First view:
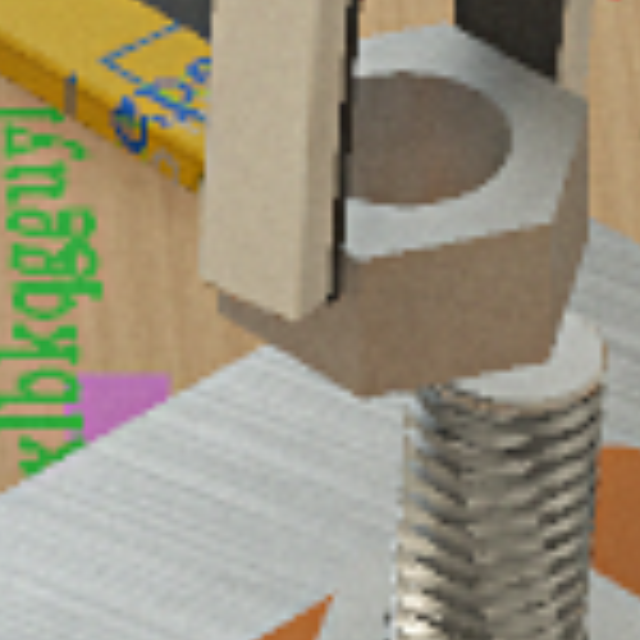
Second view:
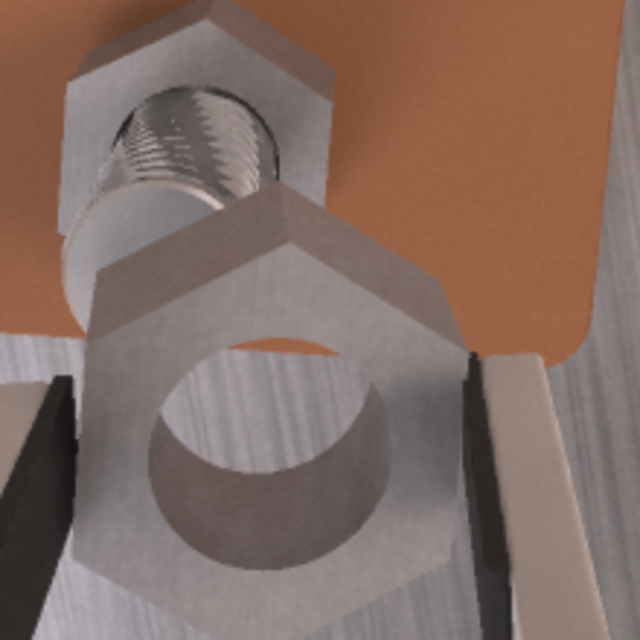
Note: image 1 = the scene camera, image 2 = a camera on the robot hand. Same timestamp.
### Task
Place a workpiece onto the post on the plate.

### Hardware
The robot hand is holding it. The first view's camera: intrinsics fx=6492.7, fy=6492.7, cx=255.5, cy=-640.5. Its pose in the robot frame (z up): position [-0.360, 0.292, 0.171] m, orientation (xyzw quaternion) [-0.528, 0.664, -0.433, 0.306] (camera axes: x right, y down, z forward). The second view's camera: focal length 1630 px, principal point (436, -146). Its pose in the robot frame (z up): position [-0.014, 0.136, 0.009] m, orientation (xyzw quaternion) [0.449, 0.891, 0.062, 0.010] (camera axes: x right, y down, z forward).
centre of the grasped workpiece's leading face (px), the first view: (404, 279)
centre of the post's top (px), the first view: (510, 346)
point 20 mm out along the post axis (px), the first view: (527, 128)
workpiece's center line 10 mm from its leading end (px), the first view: (404, 176)
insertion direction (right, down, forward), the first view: [-0.05, 0.90, 0.44]
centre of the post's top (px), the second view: (157, 274)
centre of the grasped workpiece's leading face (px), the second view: (263, 369)
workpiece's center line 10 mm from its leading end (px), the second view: (269, 430)
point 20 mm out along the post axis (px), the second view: (118, 384)
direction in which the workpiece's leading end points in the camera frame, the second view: [-0.15, -0.11, 0.98]
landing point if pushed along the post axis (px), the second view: (270, 322)
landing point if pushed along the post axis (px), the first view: (397, 374)

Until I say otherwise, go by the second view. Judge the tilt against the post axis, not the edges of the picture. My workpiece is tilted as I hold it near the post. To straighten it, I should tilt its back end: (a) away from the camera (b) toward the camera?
a

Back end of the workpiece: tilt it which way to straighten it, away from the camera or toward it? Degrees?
Away from the camera, 2°

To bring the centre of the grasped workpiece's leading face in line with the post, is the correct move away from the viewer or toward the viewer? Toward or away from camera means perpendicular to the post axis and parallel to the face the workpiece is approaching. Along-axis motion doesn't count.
toward

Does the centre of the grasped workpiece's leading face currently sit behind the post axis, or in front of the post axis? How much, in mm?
1.8 mm behind

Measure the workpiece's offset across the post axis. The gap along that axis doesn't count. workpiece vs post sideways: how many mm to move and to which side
9.8 mm, left

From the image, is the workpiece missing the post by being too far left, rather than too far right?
No

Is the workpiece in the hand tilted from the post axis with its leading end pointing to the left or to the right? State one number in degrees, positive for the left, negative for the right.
6

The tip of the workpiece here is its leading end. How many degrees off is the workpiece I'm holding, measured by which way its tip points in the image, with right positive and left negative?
-6°

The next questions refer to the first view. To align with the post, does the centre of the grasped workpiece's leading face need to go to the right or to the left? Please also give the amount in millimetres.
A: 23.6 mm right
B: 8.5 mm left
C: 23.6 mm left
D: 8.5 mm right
D

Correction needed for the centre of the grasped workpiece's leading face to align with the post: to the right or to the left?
right
